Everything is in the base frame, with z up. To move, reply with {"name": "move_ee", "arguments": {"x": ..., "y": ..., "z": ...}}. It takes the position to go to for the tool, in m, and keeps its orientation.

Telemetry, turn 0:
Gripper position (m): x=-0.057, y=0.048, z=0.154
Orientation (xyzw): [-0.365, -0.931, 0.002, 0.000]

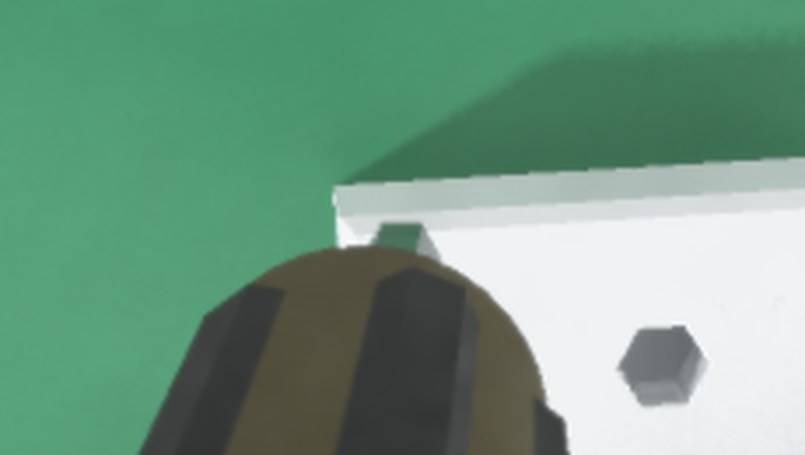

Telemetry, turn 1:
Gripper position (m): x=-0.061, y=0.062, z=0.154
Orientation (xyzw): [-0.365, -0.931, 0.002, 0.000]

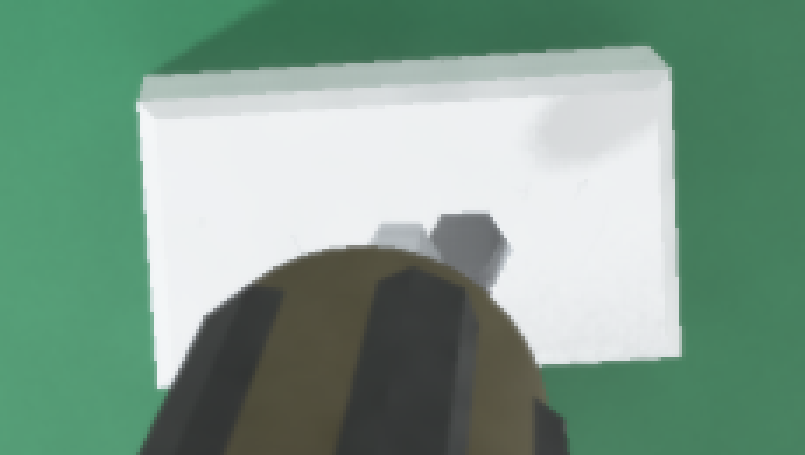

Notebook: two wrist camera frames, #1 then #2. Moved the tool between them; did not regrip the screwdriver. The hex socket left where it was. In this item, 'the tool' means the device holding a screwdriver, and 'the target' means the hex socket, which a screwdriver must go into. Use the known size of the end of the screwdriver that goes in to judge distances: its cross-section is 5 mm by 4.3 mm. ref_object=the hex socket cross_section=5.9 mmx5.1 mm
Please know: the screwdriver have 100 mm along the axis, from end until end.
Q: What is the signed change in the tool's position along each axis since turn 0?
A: x=-0.004, y=0.014, z=0.000
